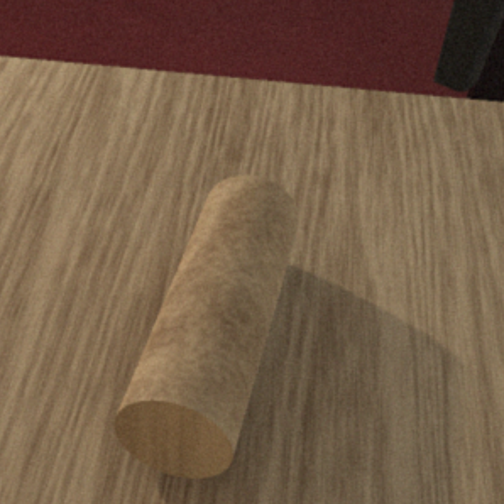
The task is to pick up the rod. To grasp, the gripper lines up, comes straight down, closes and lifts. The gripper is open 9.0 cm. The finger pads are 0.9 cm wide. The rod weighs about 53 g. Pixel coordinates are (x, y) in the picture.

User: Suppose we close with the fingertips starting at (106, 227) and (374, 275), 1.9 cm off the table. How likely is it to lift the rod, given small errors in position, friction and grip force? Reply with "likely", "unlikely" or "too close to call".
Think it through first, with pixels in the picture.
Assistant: Way in: clear.
The fingers overlap it by 1.4 cm from their tips.
Width at the pads: 3.2 cm
Once gripped, the pads press on it about 5° from head-on.
Weight: about 53 g
Center of mass: (217, 313), 2.7 cm horizontally from the middle of where it's gripped
The pads can hold that.
Answer: likely
